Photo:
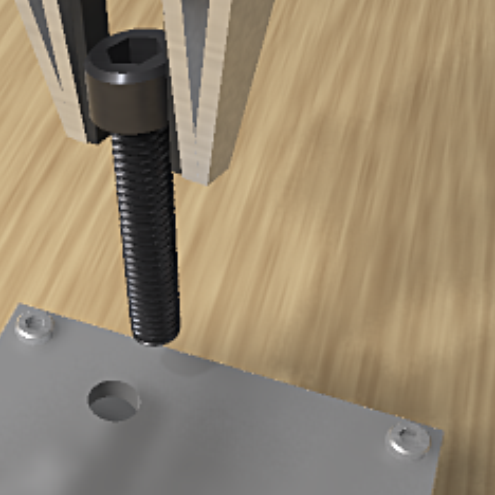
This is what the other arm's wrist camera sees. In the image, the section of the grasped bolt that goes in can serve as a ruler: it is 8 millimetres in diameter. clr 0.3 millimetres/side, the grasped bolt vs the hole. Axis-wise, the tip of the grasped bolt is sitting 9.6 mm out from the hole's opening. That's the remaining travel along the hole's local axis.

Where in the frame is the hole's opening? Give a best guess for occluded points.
(114, 400)
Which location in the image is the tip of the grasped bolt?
(156, 330)
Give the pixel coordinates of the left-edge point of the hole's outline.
(88, 397)
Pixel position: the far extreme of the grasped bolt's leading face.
(158, 314)
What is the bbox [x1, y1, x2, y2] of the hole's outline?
[87, 380, 140, 421]
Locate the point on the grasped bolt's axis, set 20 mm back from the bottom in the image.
(147, 225)
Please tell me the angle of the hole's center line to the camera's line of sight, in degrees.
38
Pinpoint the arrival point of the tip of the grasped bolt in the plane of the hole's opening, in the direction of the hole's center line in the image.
(149, 370)
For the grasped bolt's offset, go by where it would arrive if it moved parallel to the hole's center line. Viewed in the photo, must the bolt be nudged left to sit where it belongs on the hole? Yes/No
Yes
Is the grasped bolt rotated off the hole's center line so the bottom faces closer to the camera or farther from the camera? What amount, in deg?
4° closer
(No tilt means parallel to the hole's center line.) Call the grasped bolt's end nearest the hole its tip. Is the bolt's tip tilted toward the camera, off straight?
Yes.
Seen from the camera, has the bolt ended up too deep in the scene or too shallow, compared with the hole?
Too deep
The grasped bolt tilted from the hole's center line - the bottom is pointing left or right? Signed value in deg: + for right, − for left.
+10
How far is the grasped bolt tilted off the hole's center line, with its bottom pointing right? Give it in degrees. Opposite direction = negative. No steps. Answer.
+10
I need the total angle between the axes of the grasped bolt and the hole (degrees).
11
